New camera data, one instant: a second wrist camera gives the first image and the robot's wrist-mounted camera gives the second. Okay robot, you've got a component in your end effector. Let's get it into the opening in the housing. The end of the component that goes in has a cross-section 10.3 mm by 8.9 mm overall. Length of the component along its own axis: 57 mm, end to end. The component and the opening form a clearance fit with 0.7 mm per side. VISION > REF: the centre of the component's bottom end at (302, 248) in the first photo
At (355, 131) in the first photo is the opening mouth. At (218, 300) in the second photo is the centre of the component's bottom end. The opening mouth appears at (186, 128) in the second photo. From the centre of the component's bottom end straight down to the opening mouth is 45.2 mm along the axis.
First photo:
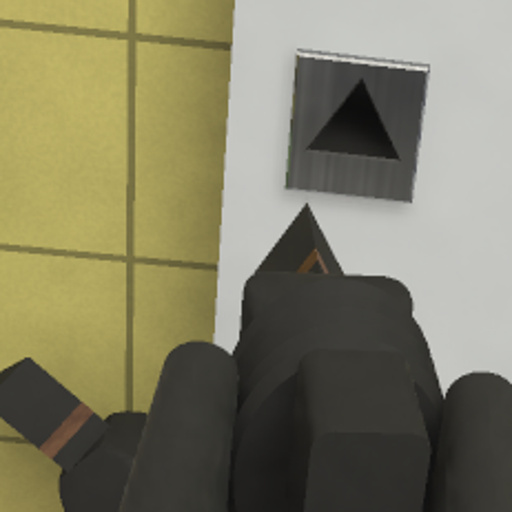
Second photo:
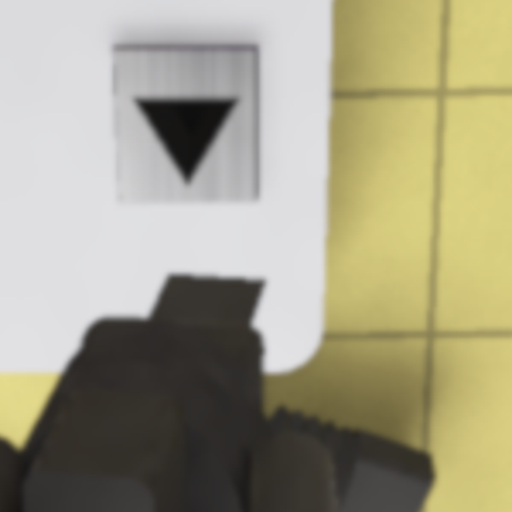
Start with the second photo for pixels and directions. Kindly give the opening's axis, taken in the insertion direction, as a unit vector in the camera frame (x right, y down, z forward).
[0.00, -0.50, 0.86]

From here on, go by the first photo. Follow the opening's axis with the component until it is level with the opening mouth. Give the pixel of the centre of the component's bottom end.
(325, 107)

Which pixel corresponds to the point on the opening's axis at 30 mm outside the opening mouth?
(345, 220)

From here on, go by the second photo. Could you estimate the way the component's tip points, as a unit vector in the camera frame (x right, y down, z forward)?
[0.15, -0.49, 0.86]

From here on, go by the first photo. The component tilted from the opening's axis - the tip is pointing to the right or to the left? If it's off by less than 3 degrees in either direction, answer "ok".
Left

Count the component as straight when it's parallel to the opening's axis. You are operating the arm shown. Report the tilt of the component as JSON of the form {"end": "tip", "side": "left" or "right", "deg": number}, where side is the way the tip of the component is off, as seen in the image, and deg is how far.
{"end": "tip", "side": "left", "deg": 9}

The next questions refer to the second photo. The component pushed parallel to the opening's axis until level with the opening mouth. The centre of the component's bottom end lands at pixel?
(222, 149)

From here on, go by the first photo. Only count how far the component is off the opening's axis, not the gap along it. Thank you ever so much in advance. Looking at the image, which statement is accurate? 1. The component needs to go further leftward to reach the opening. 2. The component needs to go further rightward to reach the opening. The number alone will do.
2

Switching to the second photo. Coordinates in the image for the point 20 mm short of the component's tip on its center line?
(183, 391)

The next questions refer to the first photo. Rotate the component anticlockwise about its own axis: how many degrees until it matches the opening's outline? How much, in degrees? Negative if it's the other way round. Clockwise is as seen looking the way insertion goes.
0

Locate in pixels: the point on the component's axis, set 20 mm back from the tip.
(317, 337)

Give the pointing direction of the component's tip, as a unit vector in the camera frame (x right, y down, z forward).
[-0.15, -0.52, 0.84]

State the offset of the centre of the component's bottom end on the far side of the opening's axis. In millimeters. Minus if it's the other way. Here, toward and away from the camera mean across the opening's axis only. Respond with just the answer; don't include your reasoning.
-2.7

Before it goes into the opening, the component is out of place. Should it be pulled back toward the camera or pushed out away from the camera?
Pushed out

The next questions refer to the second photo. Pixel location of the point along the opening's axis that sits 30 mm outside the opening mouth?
(179, 218)

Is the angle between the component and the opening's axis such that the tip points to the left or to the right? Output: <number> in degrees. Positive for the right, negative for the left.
9

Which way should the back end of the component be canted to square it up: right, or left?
It should be canted right.
